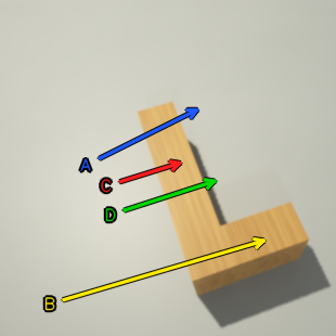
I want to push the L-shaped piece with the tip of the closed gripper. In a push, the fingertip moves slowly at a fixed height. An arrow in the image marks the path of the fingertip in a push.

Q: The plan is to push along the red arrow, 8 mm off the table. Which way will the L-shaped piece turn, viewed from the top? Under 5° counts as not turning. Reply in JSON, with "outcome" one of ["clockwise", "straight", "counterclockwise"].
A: {"outcome": "clockwise"}
